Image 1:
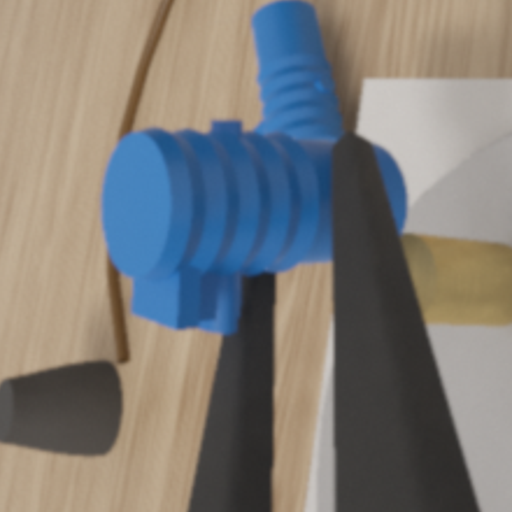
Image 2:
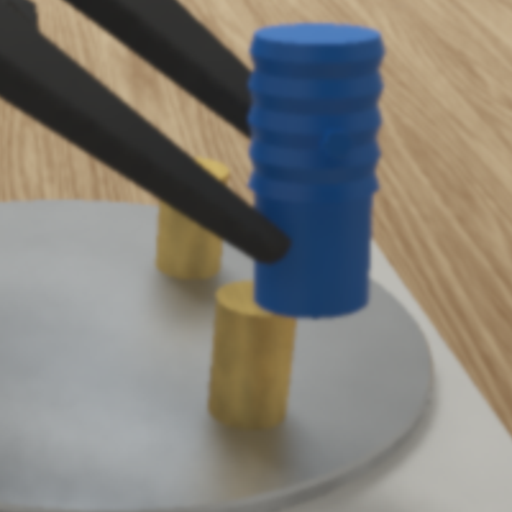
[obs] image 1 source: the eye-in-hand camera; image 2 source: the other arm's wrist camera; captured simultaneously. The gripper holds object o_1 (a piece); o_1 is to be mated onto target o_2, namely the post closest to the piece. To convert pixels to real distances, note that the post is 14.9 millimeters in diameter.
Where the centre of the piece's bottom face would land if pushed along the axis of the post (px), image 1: (388, 202)
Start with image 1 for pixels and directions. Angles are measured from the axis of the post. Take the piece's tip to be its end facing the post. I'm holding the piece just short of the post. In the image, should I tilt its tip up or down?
Down
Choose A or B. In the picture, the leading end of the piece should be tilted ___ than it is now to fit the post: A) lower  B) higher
A
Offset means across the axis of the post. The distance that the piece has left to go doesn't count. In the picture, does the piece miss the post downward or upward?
It misses upward in the picture.
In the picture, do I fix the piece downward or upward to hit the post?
Fix it downward in the picture.
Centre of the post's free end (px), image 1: (404, 277)
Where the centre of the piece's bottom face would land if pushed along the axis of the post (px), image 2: (307, 326)
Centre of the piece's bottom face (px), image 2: (310, 300)
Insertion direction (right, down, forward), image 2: [-0.07, 0.88, 0.47]
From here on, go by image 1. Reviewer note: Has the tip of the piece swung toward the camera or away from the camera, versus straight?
The tip has swung 3° away from the camera.
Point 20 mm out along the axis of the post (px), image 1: (310, 270)
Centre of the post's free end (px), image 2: (257, 297)
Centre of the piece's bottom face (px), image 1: (367, 199)
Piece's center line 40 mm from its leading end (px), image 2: (316, 64)
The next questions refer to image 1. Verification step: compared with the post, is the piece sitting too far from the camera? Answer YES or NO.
YES
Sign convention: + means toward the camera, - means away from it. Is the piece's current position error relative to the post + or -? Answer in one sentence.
The error is -.
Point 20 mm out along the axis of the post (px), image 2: (268, 192)
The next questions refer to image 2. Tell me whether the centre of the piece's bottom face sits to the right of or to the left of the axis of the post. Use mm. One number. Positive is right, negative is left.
+9.2
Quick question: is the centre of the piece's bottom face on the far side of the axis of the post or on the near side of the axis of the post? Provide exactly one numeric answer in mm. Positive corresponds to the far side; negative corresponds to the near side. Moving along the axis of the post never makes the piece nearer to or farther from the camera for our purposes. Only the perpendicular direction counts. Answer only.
-9.6
